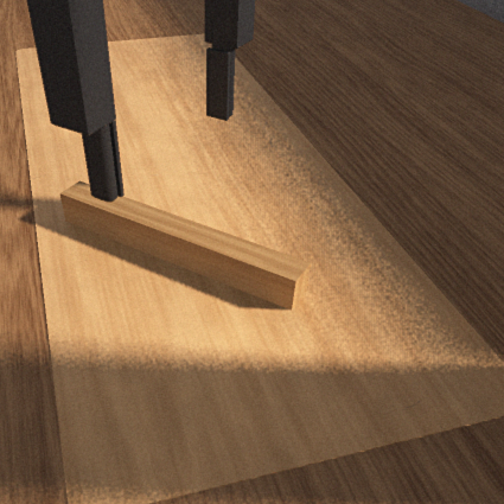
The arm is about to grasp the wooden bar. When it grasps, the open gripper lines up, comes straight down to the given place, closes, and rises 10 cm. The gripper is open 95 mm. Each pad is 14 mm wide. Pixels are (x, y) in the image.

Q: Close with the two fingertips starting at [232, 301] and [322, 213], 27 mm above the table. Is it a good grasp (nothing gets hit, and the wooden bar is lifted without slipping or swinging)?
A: No
